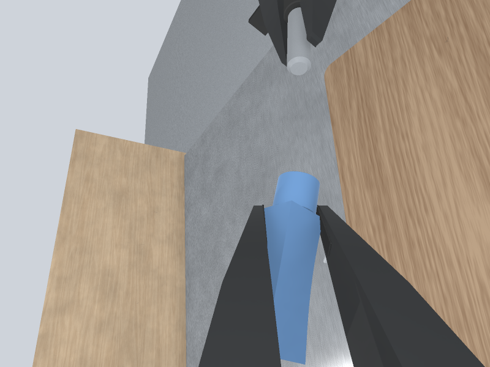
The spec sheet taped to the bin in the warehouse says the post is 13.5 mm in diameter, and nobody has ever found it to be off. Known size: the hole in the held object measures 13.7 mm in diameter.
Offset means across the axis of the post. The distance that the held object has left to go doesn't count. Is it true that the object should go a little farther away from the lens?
No

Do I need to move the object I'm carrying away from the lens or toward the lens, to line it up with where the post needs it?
I need to move it toward the lens.

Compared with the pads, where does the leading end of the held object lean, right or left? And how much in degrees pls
right, 14°

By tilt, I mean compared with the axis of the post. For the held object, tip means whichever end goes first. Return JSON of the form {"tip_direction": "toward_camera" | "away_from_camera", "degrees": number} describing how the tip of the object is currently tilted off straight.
{"tip_direction": "away_from_camera", "degrees": 4}

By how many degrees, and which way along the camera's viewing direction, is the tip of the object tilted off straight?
4° away from the camera

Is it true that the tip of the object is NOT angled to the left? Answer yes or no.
yes

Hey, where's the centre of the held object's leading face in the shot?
(298, 181)

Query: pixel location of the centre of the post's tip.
(298, 68)

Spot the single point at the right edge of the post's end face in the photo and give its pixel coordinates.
(307, 68)

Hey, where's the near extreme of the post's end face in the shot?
(298, 62)

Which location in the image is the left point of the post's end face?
(290, 69)

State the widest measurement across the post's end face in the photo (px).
17 px

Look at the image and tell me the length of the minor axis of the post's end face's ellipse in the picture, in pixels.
13 px

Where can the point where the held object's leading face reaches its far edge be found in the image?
(298, 191)

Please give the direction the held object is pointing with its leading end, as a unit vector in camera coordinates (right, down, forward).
[0.24, -0.87, 0.44]

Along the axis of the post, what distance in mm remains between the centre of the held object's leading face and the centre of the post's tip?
69.0 mm

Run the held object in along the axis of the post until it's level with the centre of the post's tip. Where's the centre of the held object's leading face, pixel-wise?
(298, 71)
